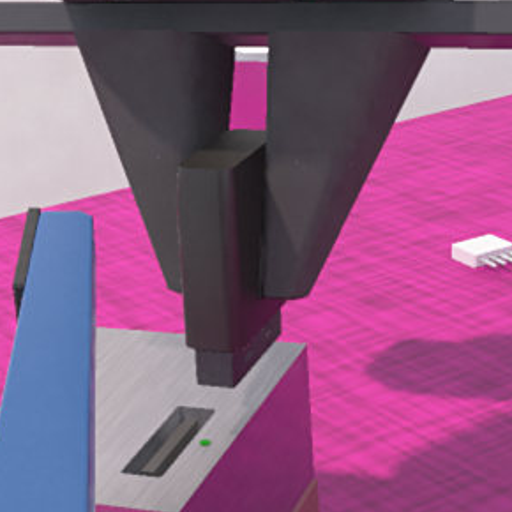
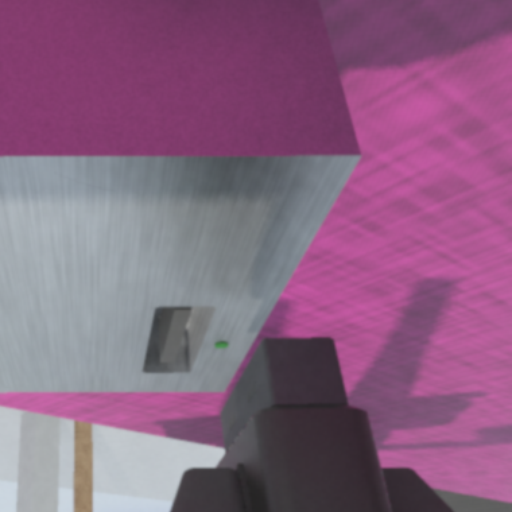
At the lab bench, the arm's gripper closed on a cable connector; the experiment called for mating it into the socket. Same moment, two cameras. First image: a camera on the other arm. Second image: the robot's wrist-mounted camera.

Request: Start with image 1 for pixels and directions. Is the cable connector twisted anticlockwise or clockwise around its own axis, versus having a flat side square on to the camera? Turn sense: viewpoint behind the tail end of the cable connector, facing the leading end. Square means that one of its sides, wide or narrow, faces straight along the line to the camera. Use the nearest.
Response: clockwise

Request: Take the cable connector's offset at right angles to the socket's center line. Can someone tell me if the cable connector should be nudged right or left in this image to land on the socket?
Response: It should be nudged left.

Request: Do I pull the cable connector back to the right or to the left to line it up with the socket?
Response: left

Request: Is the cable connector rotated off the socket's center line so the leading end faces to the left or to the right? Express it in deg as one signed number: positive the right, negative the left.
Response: -0.9

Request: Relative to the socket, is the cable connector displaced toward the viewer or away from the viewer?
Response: Away from the viewer

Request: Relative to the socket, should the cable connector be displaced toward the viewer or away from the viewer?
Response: Toward the viewer

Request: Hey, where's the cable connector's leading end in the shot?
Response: (241, 358)

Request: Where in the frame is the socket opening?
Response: (170, 440)

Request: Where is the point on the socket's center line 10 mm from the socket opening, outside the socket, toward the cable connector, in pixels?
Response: (165, 389)

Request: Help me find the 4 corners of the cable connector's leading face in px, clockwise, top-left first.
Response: (246, 330), (282, 333), (235, 389), (195, 385)

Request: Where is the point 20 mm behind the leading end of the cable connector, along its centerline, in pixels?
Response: (235, 256)

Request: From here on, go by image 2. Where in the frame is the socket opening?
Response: (175, 343)

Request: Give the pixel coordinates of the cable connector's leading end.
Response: (269, 379)

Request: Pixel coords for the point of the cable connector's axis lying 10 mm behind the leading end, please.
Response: (283, 468)

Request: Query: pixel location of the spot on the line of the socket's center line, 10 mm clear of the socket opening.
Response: (180, 413)

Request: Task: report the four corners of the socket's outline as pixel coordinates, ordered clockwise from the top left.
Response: (155, 306), (217, 306), (190, 372), (141, 372)

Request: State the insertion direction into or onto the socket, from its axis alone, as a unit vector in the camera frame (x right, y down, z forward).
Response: [0.00, -0.84, 0.54]

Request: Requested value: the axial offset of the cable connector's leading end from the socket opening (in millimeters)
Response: 10.1

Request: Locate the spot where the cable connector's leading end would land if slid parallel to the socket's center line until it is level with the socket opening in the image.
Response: (257, 300)

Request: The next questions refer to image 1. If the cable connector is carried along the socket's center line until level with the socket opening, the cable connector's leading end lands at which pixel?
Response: (244, 407)

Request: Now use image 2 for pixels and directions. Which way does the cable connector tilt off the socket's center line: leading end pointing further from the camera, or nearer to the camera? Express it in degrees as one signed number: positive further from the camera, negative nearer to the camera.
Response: 1.0
